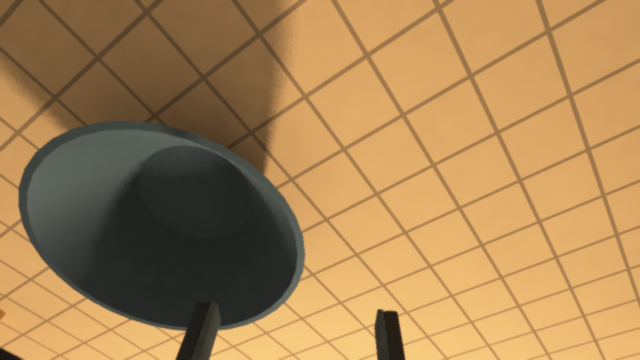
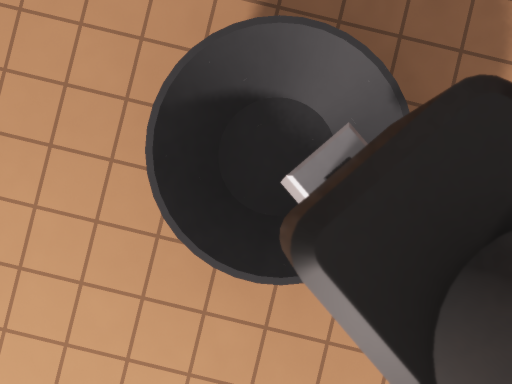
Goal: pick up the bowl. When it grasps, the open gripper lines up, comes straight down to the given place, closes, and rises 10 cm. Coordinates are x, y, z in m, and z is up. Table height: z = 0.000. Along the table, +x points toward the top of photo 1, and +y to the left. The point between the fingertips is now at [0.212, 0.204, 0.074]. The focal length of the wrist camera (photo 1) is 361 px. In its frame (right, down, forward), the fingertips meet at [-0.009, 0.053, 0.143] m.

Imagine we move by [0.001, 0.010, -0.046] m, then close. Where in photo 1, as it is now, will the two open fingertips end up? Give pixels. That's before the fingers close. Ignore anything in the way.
[224, 231] and [347, 235]

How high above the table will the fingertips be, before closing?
0.027 m

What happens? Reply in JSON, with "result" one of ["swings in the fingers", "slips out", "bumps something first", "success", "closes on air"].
{"result": "swings in the fingers"}

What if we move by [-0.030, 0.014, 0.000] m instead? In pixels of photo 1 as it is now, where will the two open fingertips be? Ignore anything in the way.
[198, 352] and [338, 358]

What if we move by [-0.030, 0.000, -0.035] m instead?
[246, 290] and [364, 295]
